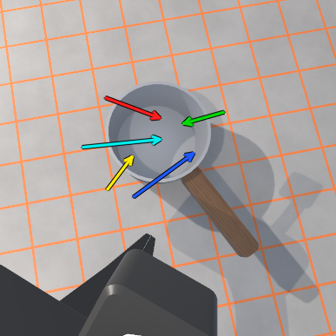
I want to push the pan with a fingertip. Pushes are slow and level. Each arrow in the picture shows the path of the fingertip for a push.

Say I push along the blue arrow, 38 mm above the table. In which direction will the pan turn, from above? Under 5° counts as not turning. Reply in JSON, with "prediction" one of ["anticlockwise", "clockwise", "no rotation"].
{"prediction": "anticlockwise"}
